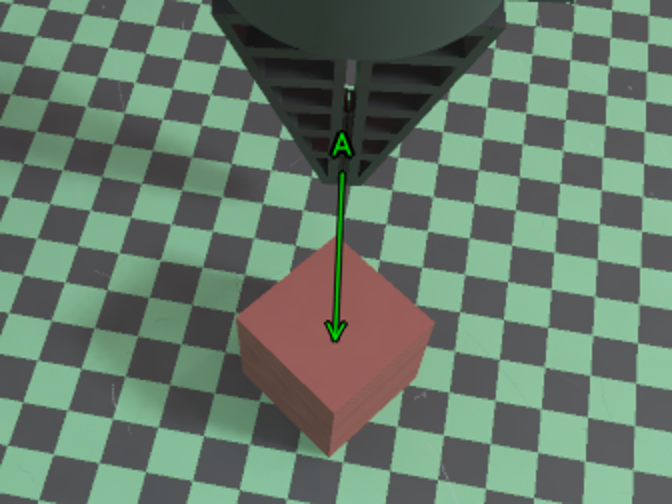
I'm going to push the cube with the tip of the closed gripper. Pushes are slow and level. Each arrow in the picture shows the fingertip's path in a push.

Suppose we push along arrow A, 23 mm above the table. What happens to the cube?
It slides along with almost no turn.
